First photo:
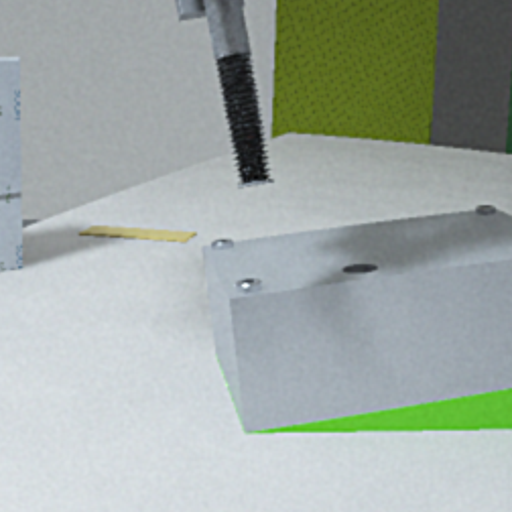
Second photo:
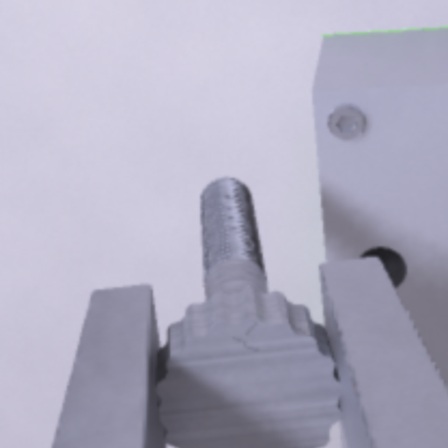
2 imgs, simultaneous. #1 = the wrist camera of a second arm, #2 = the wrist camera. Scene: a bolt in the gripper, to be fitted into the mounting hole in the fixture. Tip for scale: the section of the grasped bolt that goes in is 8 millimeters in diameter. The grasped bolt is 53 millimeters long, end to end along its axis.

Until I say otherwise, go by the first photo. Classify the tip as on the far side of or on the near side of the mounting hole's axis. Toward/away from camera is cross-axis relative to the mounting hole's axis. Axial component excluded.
Near side
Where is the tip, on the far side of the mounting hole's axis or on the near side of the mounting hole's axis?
Near side
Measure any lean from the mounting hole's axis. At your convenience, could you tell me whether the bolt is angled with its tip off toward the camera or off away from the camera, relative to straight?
Toward
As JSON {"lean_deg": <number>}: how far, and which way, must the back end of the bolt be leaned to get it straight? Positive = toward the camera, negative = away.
{"lean_deg": 10.3}
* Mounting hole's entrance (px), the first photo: (359, 268)
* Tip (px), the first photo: (255, 185)
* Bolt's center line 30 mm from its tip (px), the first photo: (230, 45)
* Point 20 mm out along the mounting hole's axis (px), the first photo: (353, 187)
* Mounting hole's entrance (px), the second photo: (381, 269)
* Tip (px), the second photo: (225, 200)
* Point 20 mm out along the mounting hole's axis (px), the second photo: (380, 329)
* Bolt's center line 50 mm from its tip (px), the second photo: (247, 383)
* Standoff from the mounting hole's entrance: 26.9 mm
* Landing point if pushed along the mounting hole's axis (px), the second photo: (247, 135)
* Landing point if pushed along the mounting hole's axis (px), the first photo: (270, 307)
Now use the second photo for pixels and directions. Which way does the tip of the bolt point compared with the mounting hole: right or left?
Left
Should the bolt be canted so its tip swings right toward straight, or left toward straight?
Right
